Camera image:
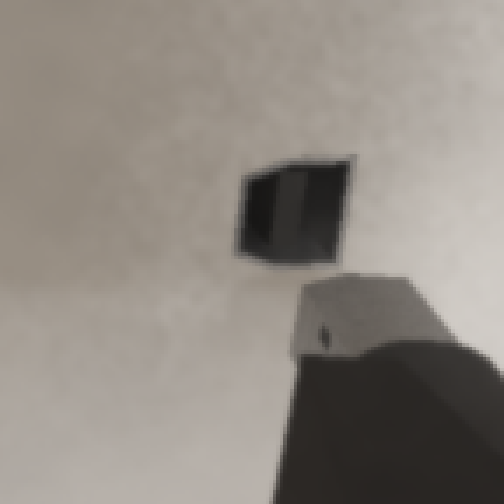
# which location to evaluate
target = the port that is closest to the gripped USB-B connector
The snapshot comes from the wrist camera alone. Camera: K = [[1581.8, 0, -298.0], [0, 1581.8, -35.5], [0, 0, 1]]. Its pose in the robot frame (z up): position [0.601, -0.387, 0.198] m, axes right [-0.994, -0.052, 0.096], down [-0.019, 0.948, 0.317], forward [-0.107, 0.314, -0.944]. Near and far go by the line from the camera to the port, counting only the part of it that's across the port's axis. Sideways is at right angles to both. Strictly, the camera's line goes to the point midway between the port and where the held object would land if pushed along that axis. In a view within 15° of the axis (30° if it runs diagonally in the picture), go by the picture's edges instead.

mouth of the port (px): [293, 214]
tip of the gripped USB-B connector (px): [344, 321]
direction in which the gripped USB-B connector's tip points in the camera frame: [0.03, -0.29, 0.96]
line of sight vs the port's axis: 37°
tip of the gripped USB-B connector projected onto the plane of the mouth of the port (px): [290, 261]
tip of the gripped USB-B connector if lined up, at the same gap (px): [348, 271]
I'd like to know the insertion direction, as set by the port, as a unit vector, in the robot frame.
[0.00, 0.00, -1.00]
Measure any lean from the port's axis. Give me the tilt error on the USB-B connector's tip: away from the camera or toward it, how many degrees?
Away from the camera, 6°
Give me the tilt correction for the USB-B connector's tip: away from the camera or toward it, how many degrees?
Toward the camera, 6°
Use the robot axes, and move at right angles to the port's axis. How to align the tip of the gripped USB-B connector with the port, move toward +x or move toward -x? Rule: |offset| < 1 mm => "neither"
neither
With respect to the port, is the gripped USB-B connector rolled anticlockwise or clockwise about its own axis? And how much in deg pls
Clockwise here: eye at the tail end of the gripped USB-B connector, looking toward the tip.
clockwise, 3°
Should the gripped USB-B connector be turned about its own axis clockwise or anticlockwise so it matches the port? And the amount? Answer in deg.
anticlockwise, 3°
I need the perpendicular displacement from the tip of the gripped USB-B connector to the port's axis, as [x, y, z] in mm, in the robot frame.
[0.5, -4.1, 0.0]
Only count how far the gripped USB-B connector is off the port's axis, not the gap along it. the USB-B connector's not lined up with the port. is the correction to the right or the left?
to the right
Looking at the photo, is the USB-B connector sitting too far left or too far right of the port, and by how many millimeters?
Too far left, 2.6 mm
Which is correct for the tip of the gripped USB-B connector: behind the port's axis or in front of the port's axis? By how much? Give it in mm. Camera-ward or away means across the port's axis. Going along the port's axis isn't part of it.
behind, 3.2 mm
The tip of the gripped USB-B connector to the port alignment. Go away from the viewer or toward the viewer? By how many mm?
toward, 3.2 mm
